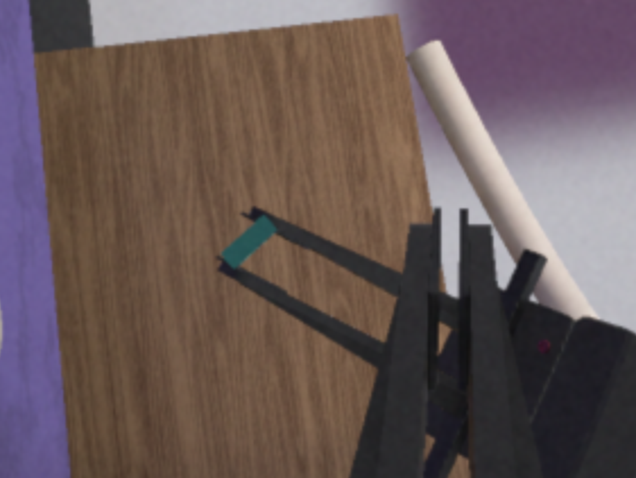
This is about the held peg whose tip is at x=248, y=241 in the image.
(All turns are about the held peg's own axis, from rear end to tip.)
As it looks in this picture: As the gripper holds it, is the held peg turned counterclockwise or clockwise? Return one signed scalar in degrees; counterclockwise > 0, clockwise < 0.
-19.5

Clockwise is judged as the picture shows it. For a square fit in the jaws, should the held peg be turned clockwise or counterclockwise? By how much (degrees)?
counterclockwise, 19.5°
